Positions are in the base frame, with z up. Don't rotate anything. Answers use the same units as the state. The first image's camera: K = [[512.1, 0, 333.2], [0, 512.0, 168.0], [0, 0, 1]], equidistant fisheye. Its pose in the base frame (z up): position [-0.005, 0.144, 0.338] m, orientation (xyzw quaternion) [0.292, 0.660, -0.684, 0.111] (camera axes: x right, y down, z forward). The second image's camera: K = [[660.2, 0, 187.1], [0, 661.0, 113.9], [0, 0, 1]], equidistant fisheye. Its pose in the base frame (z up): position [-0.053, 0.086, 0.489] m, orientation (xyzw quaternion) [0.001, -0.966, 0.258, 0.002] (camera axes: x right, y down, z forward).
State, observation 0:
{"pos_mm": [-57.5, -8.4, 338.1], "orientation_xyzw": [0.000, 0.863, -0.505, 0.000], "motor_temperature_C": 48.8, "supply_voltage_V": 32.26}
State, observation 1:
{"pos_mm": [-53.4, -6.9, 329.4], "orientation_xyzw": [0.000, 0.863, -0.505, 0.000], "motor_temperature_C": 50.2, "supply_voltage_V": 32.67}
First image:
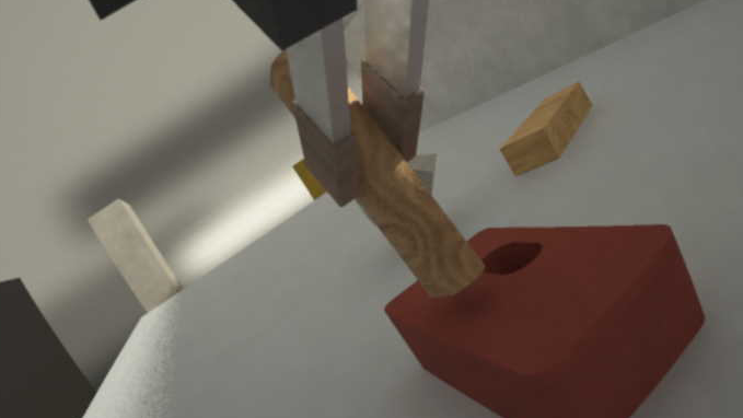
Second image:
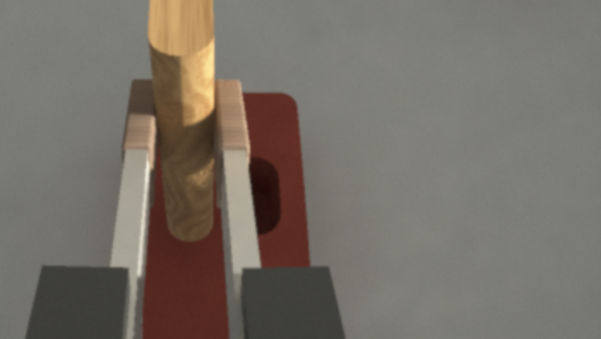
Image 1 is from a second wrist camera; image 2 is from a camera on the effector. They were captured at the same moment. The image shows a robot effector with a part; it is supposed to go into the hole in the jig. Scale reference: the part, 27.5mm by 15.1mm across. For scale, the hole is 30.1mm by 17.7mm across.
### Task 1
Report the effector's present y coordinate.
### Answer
-6.9
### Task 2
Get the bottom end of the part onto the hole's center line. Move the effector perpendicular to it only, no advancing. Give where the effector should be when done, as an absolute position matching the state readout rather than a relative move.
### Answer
[-76.5, -14.2, 329.4]
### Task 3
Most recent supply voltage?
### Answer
32.67 V
